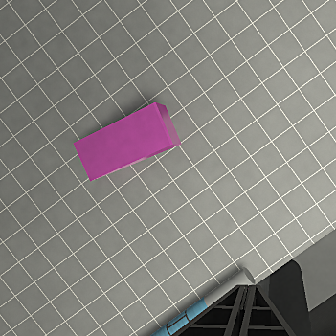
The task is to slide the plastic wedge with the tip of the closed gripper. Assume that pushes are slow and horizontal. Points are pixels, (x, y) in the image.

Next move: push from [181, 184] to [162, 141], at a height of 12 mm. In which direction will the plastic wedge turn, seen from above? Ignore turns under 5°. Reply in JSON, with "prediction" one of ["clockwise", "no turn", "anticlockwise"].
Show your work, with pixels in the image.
In the image, it goes mostly up.
The center of mass is at [136, 138].
The push's line passes right of the center of mass.
Pushing up, right of the center of mass, turns it counterclockwise.
Answer: {"prediction": "anticlockwise"}
